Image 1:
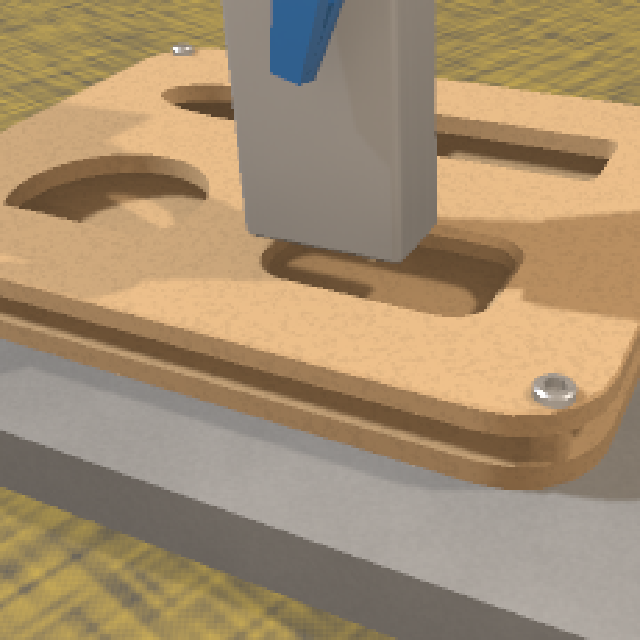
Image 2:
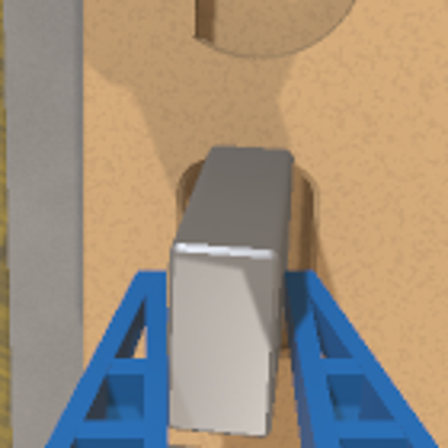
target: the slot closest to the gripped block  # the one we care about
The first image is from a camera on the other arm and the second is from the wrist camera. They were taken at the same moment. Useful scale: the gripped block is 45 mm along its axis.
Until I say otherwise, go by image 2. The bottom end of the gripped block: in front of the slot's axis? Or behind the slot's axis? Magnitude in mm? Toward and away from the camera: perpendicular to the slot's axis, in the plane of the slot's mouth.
in front, 7.9 mm
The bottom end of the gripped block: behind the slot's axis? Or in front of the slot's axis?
in front
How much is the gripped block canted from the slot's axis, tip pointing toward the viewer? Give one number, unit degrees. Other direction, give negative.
-1
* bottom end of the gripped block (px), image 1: (341, 230)
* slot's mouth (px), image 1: (391, 256)
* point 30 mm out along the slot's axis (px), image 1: (389, 46)
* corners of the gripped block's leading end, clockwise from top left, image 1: (249, 234), (290, 200), (432, 226), (398, 264)
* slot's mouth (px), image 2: (245, 261)
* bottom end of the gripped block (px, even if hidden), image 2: (248, 220)
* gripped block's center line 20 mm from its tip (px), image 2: (237, 267)
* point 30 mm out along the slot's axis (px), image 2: (228, 345)
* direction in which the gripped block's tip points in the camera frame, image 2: [0.15, -0.25, 0.96]
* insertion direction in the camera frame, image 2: [0.15, -0.27, 0.95]
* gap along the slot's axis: 2.3 mm
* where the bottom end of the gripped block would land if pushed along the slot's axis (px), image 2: (249, 215)
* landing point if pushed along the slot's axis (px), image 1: (341, 244)
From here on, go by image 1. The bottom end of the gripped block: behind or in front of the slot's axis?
behind
